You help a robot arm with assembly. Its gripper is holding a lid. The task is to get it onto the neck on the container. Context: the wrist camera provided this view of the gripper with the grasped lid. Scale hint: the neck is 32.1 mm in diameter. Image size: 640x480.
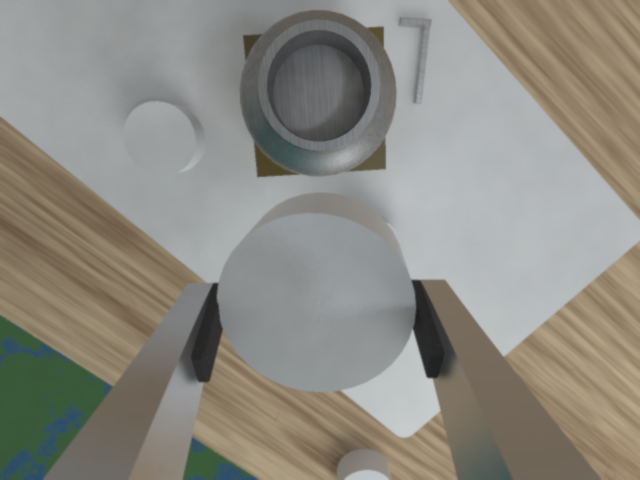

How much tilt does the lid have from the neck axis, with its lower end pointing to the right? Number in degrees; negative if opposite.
5.6

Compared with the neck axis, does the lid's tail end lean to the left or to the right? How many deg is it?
left, 5.6 degrees

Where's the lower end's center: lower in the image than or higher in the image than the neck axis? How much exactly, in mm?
lower, 42.2 mm

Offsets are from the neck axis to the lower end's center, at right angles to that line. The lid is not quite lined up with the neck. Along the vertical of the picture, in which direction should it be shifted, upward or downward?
Upward

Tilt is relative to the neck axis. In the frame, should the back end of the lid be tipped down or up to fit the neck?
up

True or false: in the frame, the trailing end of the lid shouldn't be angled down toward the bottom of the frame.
True

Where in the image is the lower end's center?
(322, 271)

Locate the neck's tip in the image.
(319, 87)

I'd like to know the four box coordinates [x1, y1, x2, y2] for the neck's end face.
[257, 19, 379, 150]

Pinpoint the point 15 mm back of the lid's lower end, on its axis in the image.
(316, 300)

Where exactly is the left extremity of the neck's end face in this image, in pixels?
(258, 87)

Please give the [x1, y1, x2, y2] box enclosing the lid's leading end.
[243, 192, 402, 340]

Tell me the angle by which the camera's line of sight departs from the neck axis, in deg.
6.4 degrees

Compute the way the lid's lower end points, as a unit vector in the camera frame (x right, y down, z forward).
[0.09, -0.31, 0.95]

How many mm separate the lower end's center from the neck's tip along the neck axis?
Hard to tell from nearly end-on: about 14 to 26 mm. A look from the side would settle it.

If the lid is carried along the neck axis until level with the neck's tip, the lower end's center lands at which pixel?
(321, 248)
